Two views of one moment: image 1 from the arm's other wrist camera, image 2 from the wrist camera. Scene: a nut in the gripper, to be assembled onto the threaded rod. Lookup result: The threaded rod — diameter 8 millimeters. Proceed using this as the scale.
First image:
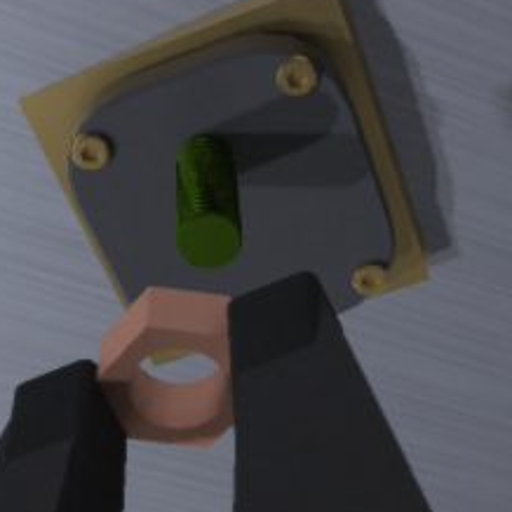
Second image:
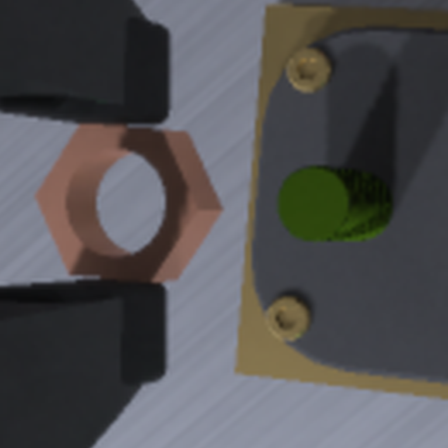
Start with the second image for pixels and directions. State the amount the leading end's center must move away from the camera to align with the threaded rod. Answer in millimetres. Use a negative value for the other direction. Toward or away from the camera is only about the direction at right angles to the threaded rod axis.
-7

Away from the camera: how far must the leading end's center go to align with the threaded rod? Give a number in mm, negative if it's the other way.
-7

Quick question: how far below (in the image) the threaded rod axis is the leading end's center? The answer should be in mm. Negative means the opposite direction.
1

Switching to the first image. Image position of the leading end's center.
(179, 345)

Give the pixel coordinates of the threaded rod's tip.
(209, 242)

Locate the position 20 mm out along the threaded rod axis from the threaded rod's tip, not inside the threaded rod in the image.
(213, 343)

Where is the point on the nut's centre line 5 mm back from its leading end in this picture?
(178, 377)

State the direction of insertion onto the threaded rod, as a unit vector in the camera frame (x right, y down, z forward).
[0.00, -0.58, 0.81]

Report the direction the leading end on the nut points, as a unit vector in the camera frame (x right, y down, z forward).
[0.02, -0.57, 0.82]

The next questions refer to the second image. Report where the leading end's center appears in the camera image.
(144, 203)

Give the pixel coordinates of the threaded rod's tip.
(313, 203)

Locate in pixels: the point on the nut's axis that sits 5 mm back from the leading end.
(122, 202)

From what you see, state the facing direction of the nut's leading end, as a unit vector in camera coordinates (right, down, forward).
[0.37, 0.00, 0.93]

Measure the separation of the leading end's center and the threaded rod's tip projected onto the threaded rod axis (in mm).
29 mm

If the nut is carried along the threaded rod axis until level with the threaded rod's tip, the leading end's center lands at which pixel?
(242, 206)

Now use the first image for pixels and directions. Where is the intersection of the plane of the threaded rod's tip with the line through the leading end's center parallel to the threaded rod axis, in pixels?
(179, 193)
